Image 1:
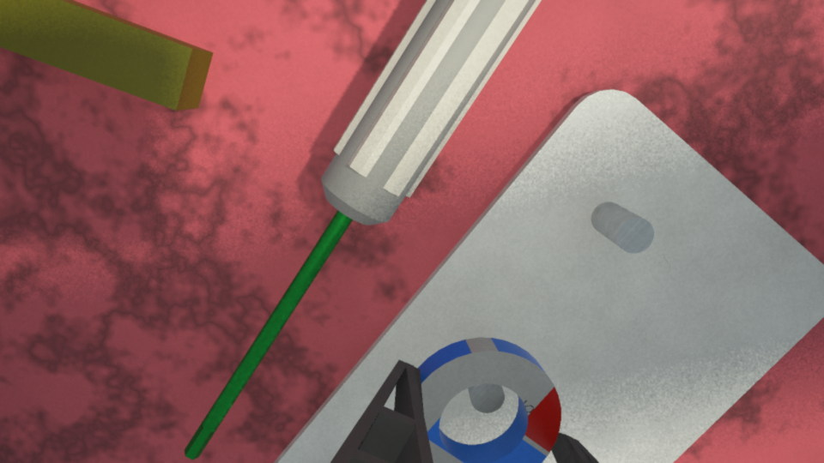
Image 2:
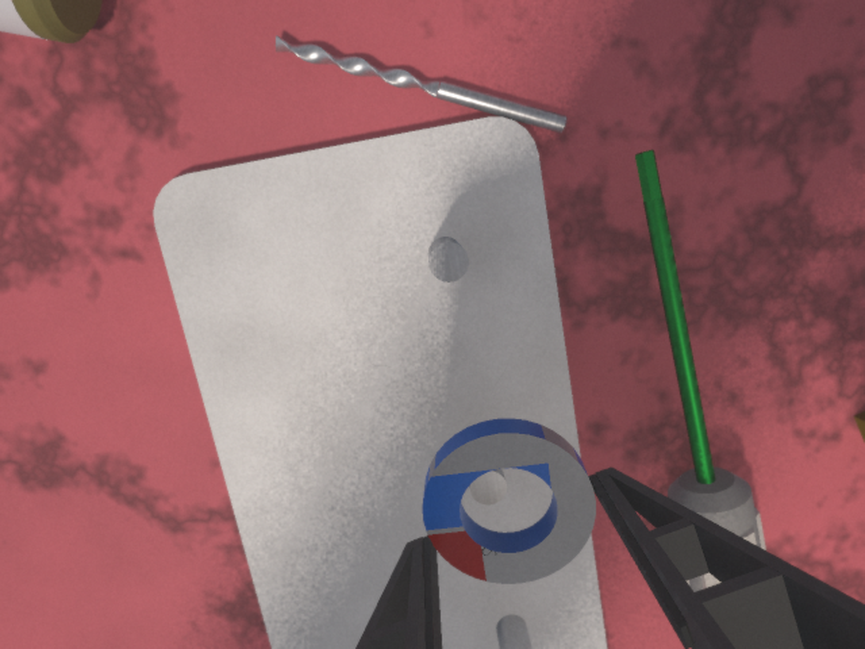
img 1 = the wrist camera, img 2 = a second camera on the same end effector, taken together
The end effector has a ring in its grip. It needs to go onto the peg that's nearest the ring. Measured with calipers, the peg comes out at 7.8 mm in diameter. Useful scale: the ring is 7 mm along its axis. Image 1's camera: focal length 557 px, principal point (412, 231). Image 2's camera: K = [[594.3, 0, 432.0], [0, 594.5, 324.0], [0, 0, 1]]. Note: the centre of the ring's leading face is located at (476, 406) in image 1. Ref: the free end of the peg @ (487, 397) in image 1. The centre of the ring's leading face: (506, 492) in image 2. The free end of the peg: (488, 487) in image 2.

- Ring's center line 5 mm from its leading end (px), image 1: (482, 420)
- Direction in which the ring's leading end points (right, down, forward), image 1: [-0.11, -0.25, 0.96]
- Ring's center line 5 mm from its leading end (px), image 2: (507, 506)
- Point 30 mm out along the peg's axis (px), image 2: (508, 575)
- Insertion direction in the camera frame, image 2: [-0.02, -0.21, 0.98]
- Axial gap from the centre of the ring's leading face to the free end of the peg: 5.3 mm
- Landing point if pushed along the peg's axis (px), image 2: (502, 480)
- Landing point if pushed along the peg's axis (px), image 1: (473, 393)
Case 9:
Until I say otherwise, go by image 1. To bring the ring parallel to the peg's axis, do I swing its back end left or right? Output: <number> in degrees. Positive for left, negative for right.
5
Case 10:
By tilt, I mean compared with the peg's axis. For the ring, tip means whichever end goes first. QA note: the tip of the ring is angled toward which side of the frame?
Left
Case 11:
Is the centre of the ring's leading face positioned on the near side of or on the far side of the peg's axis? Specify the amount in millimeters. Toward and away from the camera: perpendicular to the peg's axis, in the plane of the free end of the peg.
Near side, 1.8 mm
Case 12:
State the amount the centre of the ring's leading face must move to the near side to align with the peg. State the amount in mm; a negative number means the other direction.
-1.8
